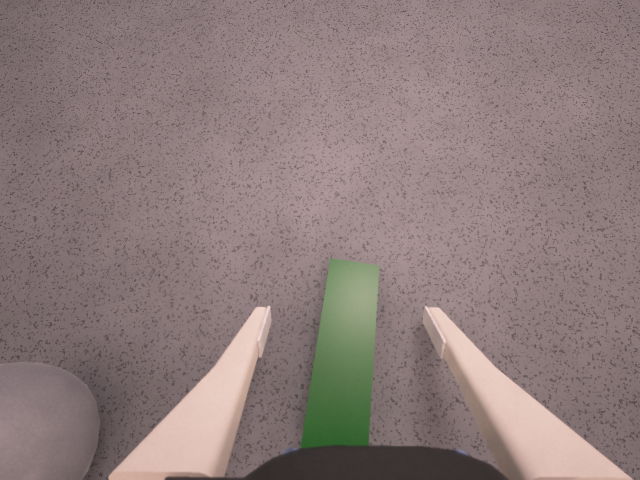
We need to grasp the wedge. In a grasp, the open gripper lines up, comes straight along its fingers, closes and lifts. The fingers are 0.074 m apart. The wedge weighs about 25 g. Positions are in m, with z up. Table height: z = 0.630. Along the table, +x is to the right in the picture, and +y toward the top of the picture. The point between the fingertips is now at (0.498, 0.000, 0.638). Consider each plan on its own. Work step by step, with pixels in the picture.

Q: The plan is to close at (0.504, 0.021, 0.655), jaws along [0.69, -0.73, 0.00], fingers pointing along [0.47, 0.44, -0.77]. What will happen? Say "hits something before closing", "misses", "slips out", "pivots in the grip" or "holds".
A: Open fingertips: (306, 209) and (424, 324)
Their height above the table: 0.025 m
Way in: clear.
Between the pads: nothing. They close 0.017 m to the side of it.
Answer: misses

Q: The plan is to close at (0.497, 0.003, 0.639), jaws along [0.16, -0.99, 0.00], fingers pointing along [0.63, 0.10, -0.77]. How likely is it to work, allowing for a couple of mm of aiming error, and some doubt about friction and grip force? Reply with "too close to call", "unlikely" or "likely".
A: Open fingertips: (331, 237) and (359, 391)
Their height above the table: 0.009 m
Way in: a finger hits the wedge at (332, 418).
Answer: unlikely
